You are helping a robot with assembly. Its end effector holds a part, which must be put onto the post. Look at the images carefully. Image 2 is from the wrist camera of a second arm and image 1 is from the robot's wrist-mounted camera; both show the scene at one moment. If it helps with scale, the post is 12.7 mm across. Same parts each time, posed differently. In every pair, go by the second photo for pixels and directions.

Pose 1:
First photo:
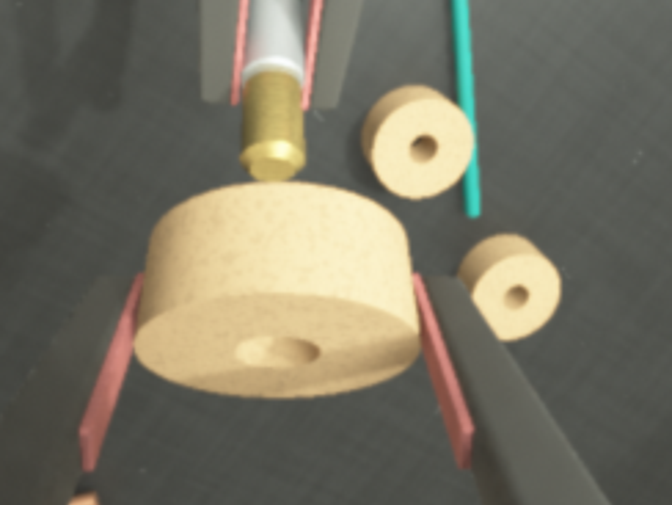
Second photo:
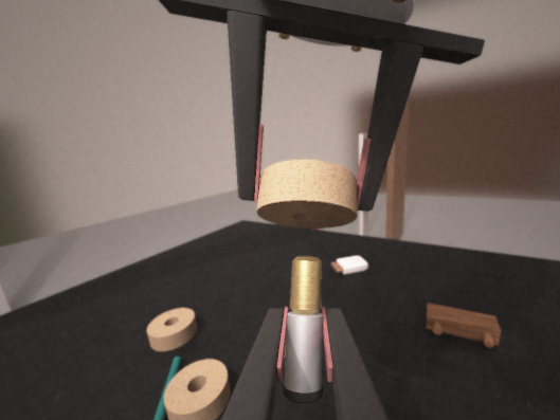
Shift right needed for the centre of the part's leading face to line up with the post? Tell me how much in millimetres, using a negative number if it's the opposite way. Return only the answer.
1
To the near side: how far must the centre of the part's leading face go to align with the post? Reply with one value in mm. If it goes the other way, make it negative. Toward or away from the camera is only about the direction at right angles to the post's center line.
-2
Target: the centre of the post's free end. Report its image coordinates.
(307,257)
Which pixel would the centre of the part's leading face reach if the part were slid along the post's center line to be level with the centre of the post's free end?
(305,256)
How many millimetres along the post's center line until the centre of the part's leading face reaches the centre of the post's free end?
17 mm

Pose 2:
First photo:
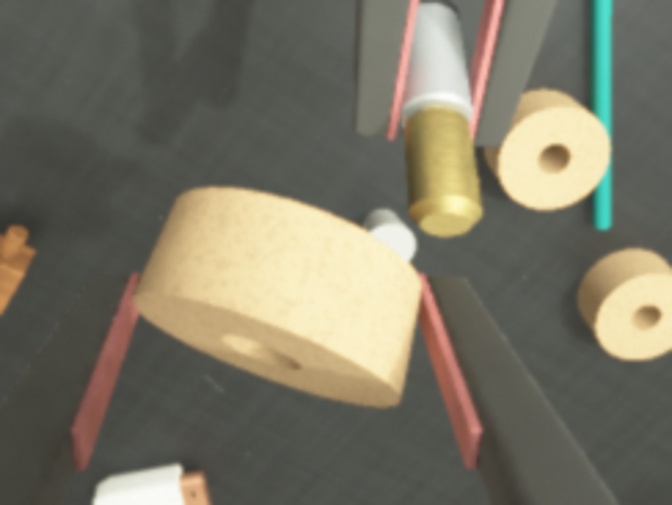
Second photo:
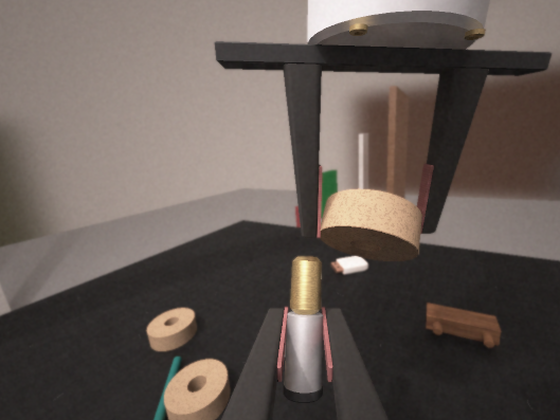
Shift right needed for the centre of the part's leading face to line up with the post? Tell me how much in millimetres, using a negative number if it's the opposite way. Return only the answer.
-25
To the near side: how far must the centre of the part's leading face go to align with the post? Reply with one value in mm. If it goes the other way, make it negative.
7
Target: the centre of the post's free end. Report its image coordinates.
(307,257)
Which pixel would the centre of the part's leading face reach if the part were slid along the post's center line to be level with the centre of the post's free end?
(365,260)
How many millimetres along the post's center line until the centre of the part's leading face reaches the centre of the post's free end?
6 mm
